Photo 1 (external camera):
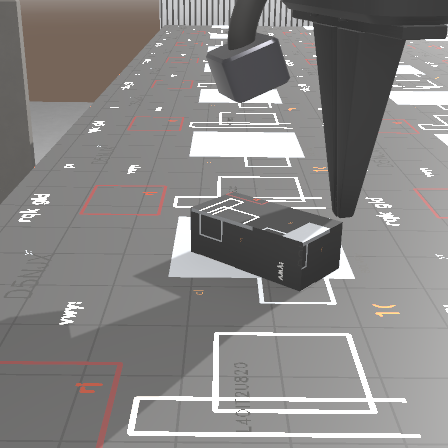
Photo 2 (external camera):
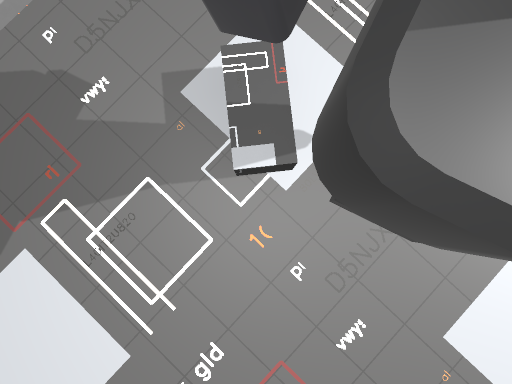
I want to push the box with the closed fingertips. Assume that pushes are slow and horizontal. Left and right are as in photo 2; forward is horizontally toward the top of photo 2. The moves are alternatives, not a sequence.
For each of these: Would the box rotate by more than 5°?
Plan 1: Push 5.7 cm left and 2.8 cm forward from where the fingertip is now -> Yes.
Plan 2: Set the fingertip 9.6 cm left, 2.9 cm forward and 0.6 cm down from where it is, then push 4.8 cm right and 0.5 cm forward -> Yes.
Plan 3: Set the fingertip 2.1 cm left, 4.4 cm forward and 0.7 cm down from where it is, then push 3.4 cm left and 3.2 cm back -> Yes.
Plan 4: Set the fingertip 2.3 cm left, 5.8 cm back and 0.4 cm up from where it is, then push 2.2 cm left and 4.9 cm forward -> No.
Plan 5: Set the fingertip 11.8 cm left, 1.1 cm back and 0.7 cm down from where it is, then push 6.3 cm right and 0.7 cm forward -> Yes.
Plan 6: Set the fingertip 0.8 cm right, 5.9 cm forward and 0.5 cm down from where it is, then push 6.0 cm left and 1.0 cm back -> Yes.
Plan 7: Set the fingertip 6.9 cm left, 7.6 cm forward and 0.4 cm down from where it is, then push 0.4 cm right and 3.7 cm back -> No.
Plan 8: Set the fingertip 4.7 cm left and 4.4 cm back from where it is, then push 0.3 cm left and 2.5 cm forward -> No.
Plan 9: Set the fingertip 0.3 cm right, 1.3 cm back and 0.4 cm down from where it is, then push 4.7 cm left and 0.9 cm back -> Yes.
